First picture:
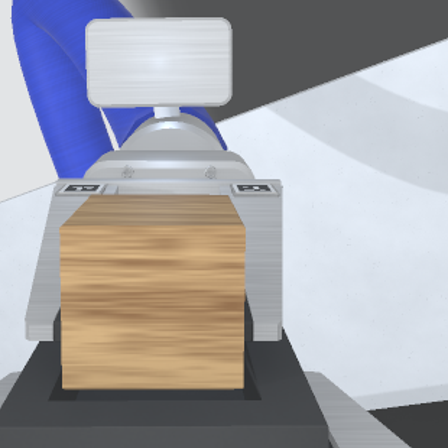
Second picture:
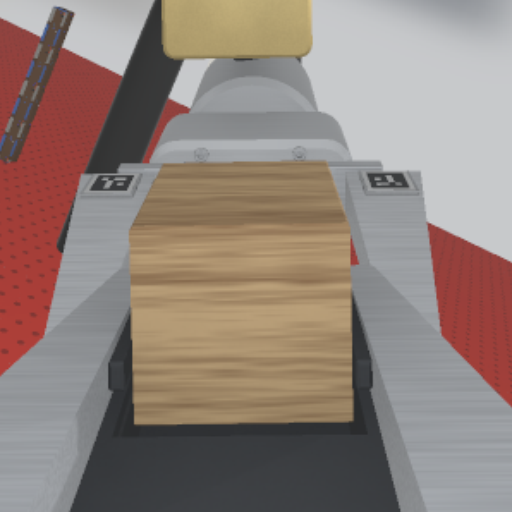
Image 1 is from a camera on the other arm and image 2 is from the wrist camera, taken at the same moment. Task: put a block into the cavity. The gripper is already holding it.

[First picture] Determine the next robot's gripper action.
It's lined up and straight, so slide it straight in.
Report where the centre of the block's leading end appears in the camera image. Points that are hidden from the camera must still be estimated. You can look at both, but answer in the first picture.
(156,349)
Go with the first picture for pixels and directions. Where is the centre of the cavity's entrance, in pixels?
(159,351)
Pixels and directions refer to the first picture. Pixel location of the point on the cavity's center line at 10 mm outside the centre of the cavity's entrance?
(158,308)
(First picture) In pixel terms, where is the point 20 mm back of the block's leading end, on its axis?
(156,263)
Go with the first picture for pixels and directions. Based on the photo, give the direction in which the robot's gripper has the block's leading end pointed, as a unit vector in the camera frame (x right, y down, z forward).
[0.00, 1.00, 0.09]
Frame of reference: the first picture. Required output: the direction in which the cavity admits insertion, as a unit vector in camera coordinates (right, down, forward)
[0.00, 1.00, 0.09]
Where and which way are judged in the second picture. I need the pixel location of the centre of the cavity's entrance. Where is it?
(243,359)
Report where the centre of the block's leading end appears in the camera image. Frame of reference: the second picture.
(245,360)
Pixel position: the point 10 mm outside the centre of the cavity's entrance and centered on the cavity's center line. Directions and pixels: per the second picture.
(242,307)
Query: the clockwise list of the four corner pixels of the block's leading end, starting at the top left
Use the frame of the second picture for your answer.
(167,313), (327,310), (349,422), (137,425)
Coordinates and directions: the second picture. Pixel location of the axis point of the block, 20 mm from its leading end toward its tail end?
(243,255)
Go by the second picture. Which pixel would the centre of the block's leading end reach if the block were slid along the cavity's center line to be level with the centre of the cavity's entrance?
(246,361)
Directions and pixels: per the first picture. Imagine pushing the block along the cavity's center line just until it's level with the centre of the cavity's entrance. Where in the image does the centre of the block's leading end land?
(156,350)
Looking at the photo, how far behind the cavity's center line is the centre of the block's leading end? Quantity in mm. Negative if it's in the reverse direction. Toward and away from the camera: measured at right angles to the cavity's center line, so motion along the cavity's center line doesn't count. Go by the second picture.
-0.6
